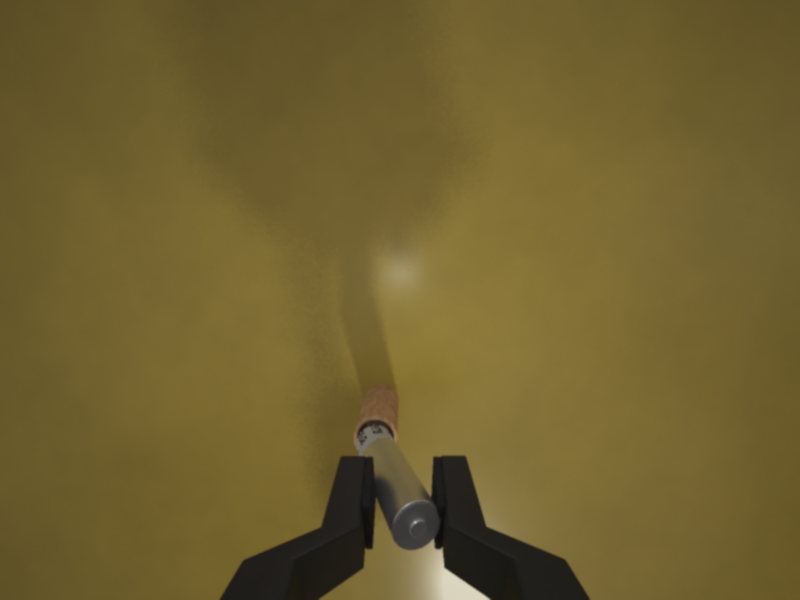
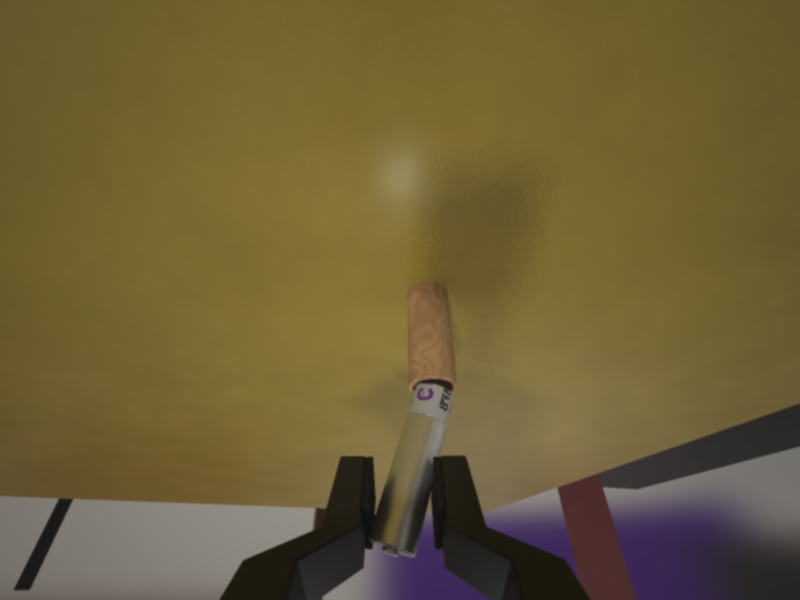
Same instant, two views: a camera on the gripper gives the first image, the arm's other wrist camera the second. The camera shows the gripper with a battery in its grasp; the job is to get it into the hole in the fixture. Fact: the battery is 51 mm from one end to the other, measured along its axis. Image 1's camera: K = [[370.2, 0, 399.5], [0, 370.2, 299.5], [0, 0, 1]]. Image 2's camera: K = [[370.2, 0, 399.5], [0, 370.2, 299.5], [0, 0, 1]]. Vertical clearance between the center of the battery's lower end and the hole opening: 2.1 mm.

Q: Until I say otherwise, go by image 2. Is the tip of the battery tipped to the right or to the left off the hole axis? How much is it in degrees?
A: 18° right

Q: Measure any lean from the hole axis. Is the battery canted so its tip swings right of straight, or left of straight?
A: Right

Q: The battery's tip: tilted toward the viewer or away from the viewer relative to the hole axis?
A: Away

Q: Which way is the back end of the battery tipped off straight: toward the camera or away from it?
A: The back end is tipped toward the camera.

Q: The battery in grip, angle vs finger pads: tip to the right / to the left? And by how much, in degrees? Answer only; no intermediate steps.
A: 18° right
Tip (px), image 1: (373, 441)
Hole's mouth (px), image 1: (375, 437)
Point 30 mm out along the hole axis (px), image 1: (368, 479)
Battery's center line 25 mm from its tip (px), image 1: (391, 476)
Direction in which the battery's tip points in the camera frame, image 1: [-0.30, -0.09, 0.95]
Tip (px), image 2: (434, 392)
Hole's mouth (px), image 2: (432, 387)
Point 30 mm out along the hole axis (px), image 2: (438, 475)
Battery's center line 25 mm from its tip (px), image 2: (415, 460)
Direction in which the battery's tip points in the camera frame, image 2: [0.31, -0.74, 0.60]
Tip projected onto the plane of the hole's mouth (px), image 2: (434, 387)
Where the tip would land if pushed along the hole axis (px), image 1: (374, 439)
